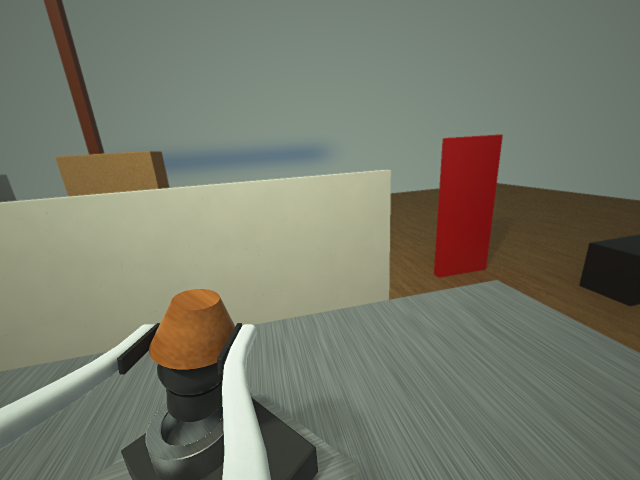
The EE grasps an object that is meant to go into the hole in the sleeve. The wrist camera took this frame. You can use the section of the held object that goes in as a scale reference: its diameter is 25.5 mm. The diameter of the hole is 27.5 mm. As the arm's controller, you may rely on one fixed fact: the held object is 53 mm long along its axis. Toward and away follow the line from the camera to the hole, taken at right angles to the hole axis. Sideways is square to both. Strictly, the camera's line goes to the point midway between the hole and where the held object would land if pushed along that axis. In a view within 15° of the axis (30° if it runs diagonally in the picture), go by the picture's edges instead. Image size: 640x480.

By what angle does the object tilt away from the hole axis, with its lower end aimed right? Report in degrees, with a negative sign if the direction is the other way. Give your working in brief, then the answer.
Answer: Lower end at [197, 399]
50 mm back along its center line: [196, 304]
If it were straight, that would be at [174, 306]
The difference has a component of 21.4 px right
At about 2.65 px/mm, that's 21.4 / 2.65 = 8.1 mm
Its back end leans asin(8.1 / 50) = 9° that way, so its lower end points left
Final answer: -9
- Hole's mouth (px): [193, 416]
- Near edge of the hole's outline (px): [198, 439]
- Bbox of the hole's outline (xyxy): [160, 392, 223, 444]
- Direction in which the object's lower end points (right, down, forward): [-0.11, 0.96, 0.27]
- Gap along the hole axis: 7.1 mm
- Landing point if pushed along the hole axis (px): [200, 411]
